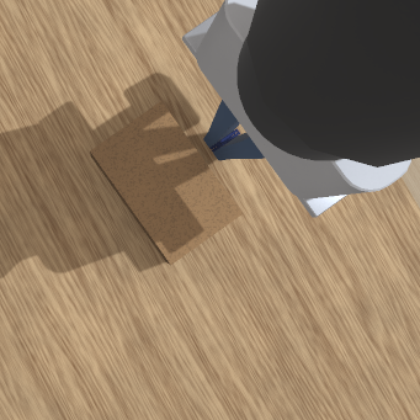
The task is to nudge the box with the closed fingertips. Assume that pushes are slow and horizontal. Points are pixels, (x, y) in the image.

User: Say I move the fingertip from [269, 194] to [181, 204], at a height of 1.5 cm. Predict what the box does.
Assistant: It slides, and turns clockwise by about 20° (seen from above).
